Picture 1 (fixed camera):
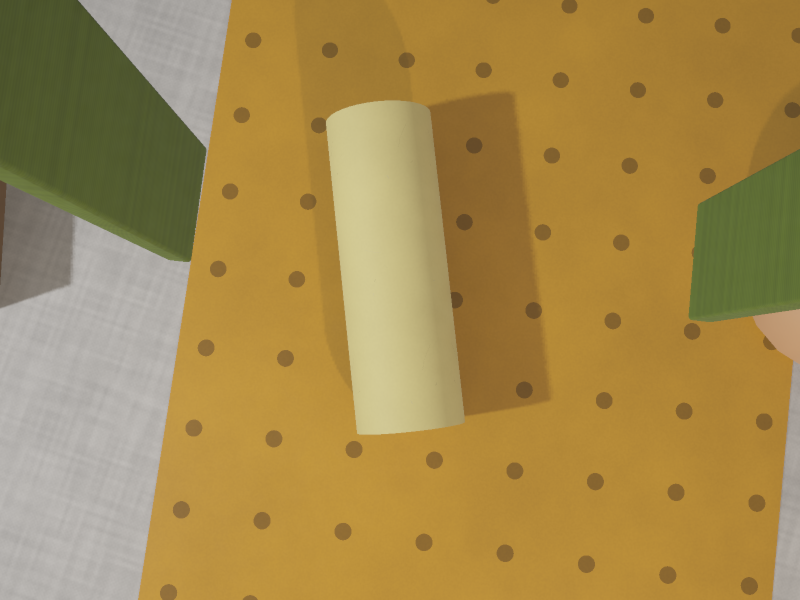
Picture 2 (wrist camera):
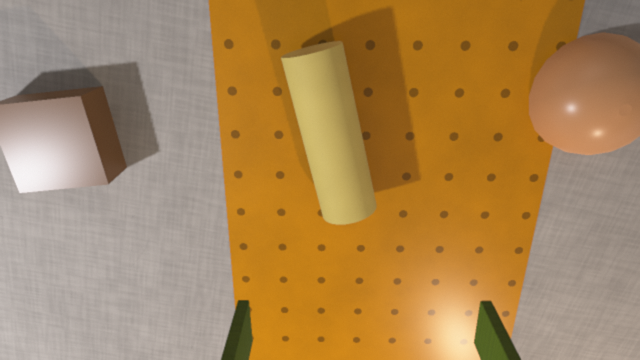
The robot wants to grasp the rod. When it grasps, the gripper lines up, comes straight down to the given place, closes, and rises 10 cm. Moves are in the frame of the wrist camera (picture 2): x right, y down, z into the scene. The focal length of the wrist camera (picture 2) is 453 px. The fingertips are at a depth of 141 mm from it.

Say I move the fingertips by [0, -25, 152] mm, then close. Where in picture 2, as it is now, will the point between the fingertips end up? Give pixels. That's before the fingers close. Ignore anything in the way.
[340, 208]

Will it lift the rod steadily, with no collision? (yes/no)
yes
